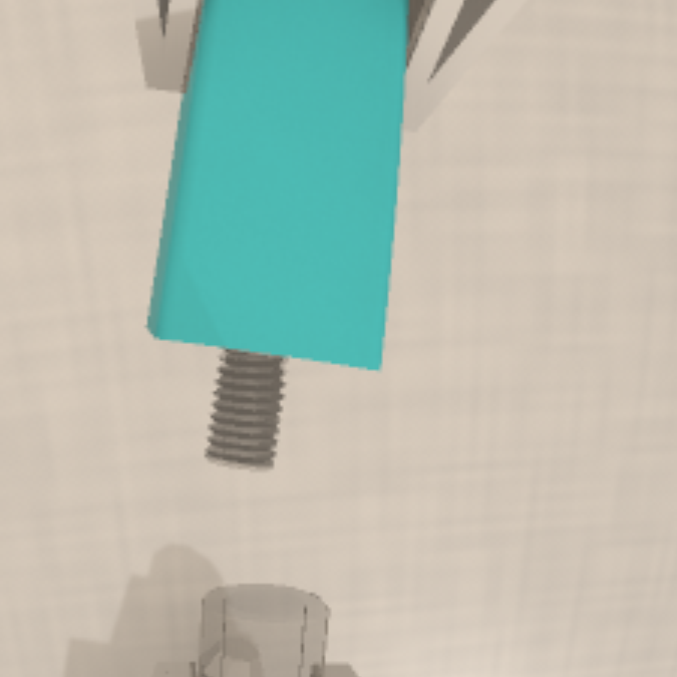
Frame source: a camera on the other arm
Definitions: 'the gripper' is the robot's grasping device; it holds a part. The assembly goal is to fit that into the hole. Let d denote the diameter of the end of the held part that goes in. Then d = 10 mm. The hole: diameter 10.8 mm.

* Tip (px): (239, 463)
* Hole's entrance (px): (265, 601)
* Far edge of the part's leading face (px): (239, 457)
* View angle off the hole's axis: 71.9°
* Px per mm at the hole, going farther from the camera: 2.4
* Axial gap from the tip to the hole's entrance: 16.2 mm
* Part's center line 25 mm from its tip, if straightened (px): (244, 279)
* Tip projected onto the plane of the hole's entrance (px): (234, 576)
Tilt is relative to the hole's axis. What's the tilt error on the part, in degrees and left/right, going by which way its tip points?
6.0° left
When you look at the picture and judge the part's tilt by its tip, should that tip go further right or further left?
The tip should go further right.
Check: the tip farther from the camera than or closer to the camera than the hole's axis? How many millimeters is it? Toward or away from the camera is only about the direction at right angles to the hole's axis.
10.5 mm farther
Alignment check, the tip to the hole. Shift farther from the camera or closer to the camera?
Closer
